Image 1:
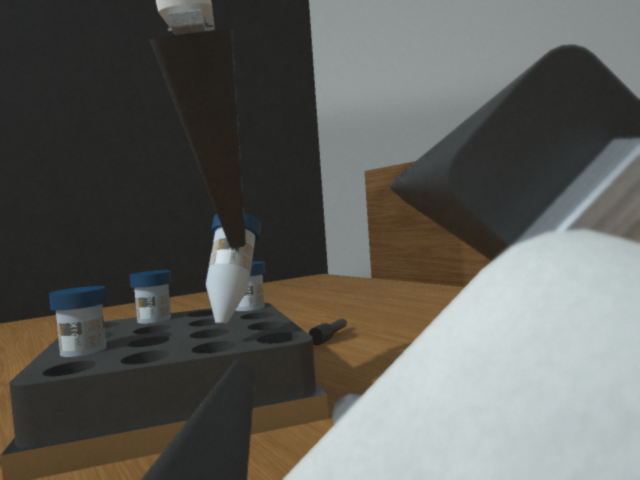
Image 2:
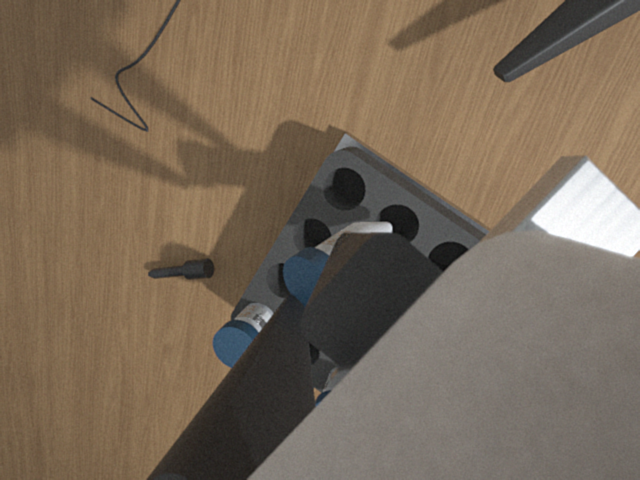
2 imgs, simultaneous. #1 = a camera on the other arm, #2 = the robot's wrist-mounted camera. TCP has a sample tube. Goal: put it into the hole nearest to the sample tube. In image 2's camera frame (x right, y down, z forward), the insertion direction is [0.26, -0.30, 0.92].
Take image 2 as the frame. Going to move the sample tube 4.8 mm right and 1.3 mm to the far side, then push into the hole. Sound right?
Not yet. Tilt the sample tube's back end 22° right and 19° to the near side, pivoting on its tip. Then make that move, and slide it straight in.
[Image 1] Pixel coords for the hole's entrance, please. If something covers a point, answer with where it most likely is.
(214, 347)
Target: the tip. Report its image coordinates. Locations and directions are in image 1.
(221, 323)
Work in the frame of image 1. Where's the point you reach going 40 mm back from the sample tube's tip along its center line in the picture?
(231, 260)
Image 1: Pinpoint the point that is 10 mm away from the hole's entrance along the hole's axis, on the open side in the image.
(212, 330)
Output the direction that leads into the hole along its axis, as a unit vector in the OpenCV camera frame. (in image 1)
[0.07, 1.00, 0.05]
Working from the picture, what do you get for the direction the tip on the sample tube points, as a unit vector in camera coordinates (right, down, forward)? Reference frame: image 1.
[-0.07, 0.91, -0.42]
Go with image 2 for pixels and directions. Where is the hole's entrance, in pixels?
(396, 225)
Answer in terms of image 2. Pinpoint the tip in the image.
(387, 227)
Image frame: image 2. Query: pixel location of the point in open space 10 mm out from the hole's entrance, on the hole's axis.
(395, 230)
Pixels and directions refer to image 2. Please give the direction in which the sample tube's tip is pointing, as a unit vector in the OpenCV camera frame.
[0.65, -0.42, 0.64]
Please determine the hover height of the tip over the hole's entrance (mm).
13.0 mm
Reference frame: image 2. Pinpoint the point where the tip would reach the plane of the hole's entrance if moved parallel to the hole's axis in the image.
(389, 221)
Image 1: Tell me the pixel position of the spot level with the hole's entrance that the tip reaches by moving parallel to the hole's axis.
(222, 345)
